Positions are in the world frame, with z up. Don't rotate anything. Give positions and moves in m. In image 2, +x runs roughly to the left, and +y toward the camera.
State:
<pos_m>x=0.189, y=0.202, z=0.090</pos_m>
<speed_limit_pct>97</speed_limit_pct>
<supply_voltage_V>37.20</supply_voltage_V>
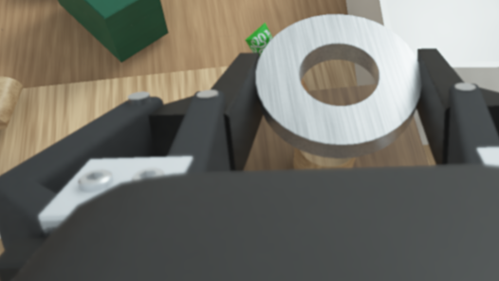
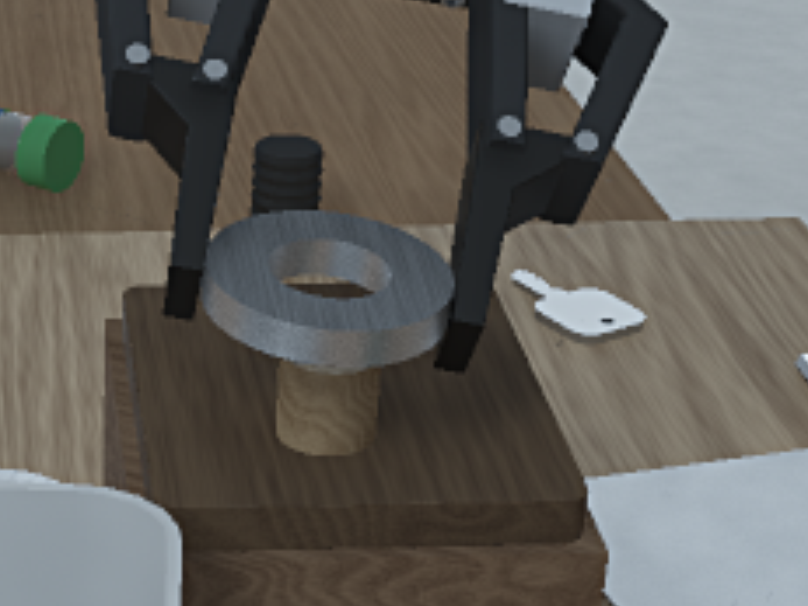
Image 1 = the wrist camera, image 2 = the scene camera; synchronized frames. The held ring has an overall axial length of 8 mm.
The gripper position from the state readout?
x=0.189, y=0.202, z=0.090
